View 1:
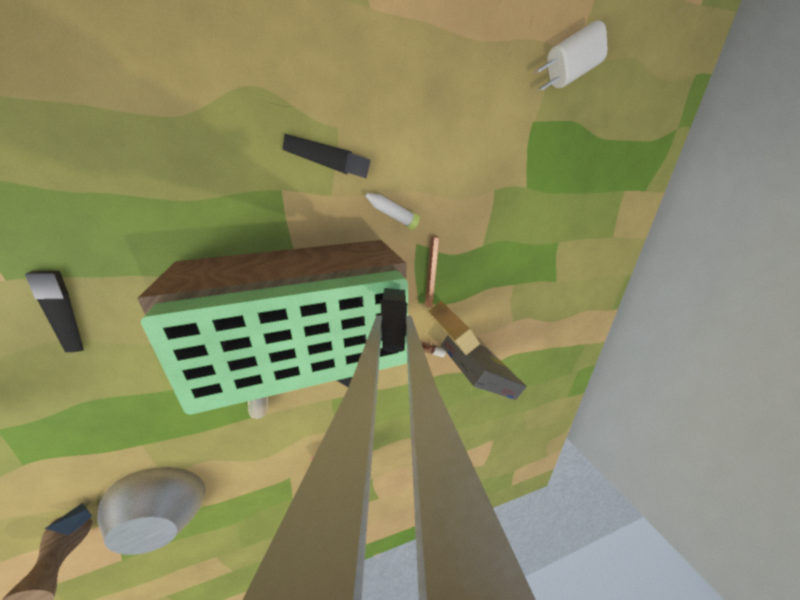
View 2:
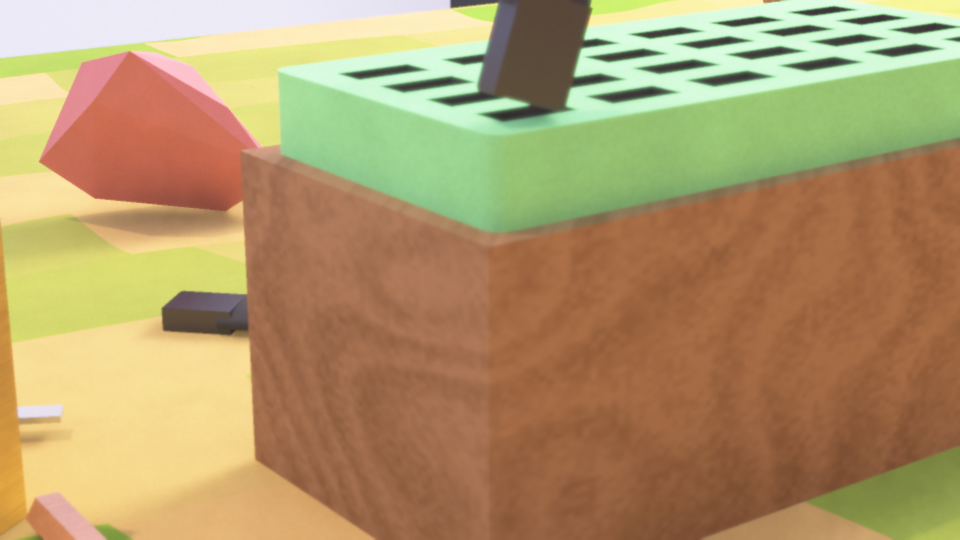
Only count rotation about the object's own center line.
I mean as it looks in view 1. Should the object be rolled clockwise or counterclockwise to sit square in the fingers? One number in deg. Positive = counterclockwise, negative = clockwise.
5
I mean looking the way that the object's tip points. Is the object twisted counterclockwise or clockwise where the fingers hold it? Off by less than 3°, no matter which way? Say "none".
Clockwise
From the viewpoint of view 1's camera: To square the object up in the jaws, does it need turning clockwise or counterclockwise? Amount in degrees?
Counterclockwise, 5°
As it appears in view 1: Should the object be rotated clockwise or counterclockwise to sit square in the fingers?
Counterclockwise
